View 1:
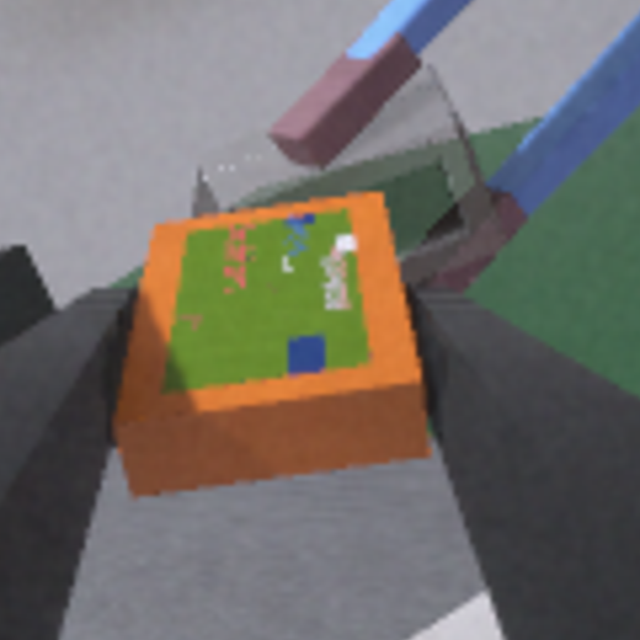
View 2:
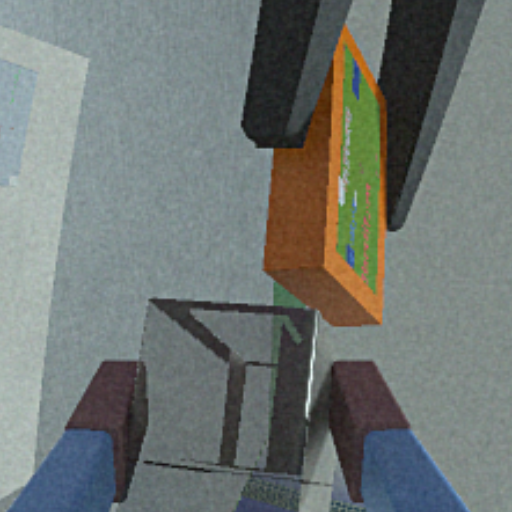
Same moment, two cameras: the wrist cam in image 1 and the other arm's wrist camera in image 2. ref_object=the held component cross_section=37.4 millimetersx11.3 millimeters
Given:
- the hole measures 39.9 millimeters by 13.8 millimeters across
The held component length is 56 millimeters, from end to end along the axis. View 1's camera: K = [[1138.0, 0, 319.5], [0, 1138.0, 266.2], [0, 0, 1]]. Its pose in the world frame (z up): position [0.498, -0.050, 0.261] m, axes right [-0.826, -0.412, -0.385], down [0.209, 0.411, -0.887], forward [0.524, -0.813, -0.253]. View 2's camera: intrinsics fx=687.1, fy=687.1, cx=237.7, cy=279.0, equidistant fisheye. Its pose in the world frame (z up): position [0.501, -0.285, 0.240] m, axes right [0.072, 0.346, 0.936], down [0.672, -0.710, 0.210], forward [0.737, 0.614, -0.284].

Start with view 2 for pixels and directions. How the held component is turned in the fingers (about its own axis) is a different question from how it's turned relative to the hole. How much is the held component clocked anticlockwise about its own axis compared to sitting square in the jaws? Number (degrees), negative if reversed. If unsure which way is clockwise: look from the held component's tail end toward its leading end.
9
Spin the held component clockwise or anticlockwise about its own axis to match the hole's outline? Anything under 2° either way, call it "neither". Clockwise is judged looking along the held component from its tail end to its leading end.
Anticlockwise
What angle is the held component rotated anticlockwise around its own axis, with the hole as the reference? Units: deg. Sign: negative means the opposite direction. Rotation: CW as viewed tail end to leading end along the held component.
-14
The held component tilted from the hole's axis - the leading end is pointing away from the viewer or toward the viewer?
Toward
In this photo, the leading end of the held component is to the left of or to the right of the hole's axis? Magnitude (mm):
Right, 11.4 mm
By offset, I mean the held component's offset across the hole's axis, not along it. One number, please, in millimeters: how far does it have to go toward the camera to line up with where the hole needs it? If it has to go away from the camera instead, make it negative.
+8.4 mm
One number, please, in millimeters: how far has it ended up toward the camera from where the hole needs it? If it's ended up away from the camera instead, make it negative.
-8.4 mm
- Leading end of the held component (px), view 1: (273, 238)
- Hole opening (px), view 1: (347, 239)
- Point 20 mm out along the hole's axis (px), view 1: (356, 289)
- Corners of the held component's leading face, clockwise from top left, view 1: (154, 223), (381, 190), (389, 252), (168, 284)
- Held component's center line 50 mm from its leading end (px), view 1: (273, 410)
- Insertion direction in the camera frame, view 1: [-0.05, -0.42, 0.90]
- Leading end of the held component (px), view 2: (328, 301)
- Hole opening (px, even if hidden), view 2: (262, 342)
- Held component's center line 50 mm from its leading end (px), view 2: (339, 85)
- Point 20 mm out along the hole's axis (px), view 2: (274, 236)
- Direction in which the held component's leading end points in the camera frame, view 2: [-0.10, 0.95, -0.31]
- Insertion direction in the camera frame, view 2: [-0.12, 0.95, -0.28]
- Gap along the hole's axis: 11.1 mm
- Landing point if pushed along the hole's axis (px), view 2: (323, 357)
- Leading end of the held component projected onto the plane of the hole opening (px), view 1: (272, 212)
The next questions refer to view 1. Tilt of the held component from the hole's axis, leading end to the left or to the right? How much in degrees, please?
Right, 1°
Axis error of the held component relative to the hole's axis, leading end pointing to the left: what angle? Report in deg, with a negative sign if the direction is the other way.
-1
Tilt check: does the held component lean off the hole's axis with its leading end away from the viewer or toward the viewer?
Toward
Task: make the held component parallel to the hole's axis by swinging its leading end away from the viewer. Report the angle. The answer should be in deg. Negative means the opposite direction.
2
